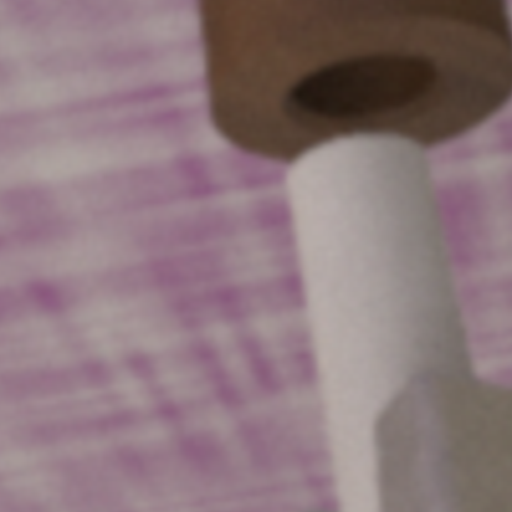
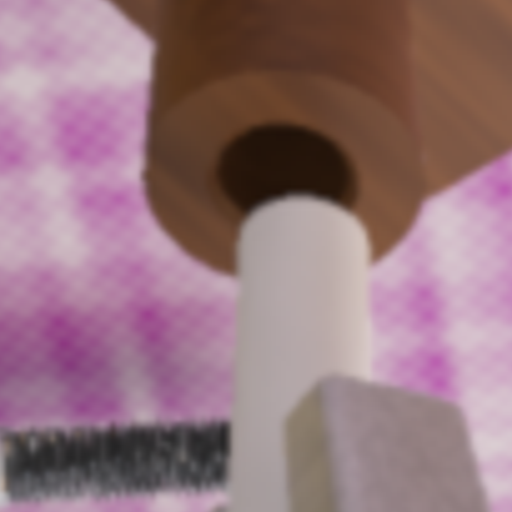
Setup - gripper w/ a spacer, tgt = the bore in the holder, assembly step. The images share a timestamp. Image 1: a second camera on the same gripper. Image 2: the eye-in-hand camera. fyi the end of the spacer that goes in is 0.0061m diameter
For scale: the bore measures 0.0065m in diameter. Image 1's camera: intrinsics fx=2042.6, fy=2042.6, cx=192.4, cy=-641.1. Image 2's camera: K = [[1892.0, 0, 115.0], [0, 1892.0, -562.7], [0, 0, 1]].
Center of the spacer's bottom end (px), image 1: [357, 170]
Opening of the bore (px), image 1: [366, 95]
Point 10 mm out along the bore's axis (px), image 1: [407, 330]
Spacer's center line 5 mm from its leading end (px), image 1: [379, 287]
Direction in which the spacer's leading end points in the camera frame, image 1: [-0.12, -0.66, 0.74]
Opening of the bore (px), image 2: [282, 182]
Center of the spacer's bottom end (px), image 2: [303, 244]
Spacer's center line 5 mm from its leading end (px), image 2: [302, 336]
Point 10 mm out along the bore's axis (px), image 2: [283, 353]
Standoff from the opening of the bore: 0.3 cm
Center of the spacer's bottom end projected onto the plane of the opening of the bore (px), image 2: [302, 189]
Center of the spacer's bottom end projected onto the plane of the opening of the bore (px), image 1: [344, 93]

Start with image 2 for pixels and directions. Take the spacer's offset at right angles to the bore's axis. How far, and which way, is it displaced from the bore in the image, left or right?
1 mm right

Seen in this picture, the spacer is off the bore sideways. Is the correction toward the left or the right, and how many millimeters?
Toward the left, 1 mm
